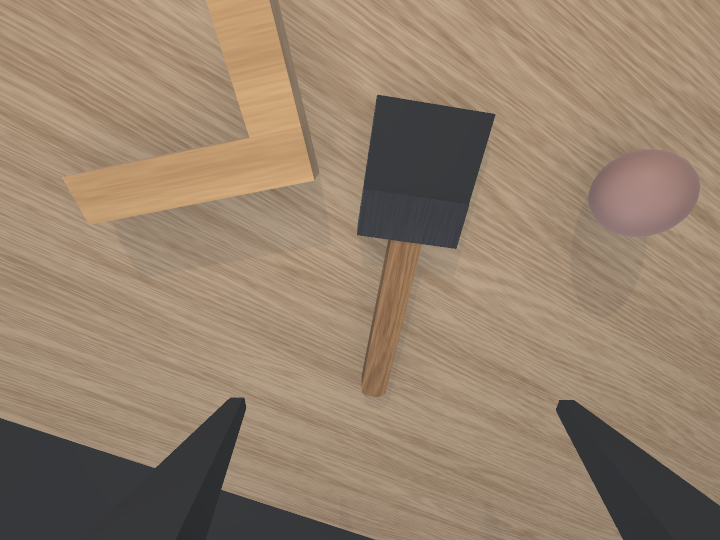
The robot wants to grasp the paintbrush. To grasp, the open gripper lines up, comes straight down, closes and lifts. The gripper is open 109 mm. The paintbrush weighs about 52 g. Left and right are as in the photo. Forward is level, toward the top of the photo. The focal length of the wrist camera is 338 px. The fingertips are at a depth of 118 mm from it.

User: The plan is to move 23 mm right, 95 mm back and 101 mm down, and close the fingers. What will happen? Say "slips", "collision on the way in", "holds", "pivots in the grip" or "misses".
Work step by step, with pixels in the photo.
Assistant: Open fingertips: (337, 384) and (484, 386)
Their height above the table: 6 mm
Way in: clear.
The fingers overlap it by 6 mm from their tips.
Width at the pads: 17 mm
Once gripped, the pads press on it head-on.
Weight: about 52 g
Center of mass: (405, 239), 117 mm horizontally from the middle of where it's gripped
The pads can hold that.
Answer: holds

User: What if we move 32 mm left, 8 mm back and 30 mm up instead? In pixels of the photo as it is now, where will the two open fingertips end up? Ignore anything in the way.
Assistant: (103, 506) and (492, 509)

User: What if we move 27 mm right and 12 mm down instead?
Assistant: (325, 377) and (612, 380)
